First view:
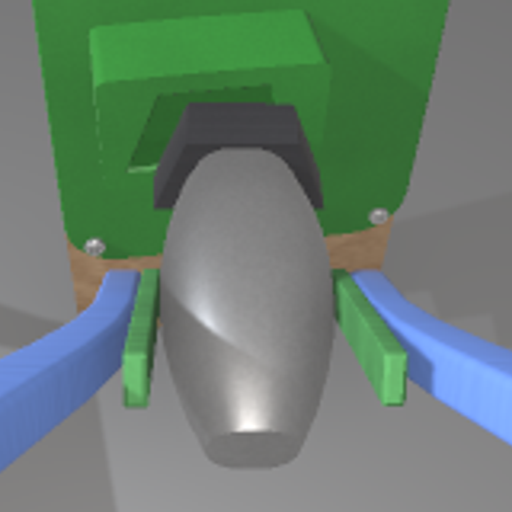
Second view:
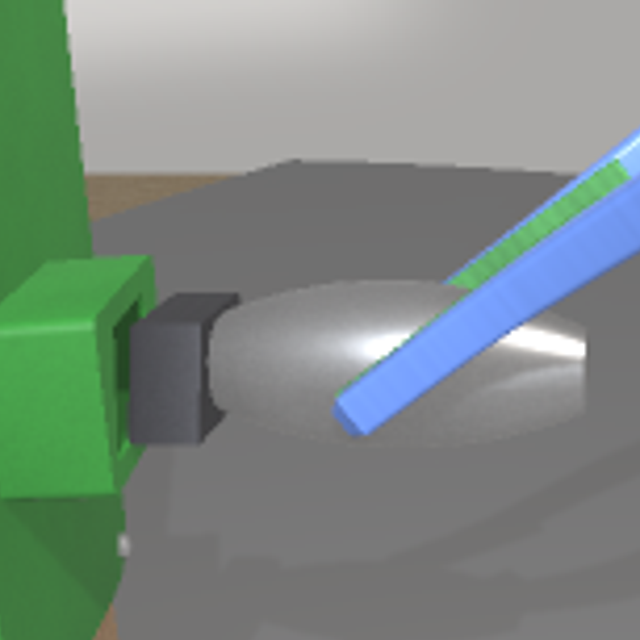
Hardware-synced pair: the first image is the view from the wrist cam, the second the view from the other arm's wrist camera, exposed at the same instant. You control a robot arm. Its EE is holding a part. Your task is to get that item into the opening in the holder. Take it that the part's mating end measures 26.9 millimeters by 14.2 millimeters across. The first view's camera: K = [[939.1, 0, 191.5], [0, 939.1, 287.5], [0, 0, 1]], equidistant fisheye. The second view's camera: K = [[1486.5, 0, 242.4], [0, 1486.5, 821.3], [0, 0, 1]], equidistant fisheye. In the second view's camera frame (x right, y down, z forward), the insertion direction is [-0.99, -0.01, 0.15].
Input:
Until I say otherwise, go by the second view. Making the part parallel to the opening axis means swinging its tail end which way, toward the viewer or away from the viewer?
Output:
away
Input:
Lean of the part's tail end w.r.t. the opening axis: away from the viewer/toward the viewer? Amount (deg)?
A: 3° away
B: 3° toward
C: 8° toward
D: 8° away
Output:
C
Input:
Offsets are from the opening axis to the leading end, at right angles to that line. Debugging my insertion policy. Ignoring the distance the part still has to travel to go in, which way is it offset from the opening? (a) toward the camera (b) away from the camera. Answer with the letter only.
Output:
b
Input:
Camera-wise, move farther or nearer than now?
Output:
Nearer
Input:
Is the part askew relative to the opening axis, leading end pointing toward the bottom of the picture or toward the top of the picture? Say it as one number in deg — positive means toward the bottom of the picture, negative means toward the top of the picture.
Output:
-3
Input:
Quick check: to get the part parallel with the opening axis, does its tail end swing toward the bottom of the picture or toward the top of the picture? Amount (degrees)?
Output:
up, 3°
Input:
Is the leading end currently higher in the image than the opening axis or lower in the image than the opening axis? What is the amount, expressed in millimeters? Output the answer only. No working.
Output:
higher, 0.8 mm
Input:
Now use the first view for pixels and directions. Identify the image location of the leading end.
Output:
(238, 135)
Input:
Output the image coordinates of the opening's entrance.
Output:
(214, 128)
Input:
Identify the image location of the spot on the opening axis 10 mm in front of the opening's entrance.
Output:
(225, 171)
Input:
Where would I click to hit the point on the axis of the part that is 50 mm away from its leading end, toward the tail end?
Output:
(251, 411)
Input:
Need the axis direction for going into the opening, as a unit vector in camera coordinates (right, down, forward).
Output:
[-0.15, -0.77, 0.62]
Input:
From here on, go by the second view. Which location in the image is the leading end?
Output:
(155, 360)
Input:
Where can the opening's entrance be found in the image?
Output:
(134, 367)
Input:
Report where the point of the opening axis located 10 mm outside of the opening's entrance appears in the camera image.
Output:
(211, 363)
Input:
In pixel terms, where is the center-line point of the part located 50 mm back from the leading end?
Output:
(541, 368)
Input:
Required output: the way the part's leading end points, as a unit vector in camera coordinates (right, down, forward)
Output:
[-0.96, -0.09, 0.27]
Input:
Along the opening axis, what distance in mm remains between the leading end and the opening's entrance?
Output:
2.1 mm
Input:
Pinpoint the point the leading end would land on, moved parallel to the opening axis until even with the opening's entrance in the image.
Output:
(140, 361)
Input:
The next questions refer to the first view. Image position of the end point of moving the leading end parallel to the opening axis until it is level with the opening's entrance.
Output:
(236, 126)
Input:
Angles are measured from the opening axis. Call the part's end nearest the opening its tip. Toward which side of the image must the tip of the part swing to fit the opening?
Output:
Left
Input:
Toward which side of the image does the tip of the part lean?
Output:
Right
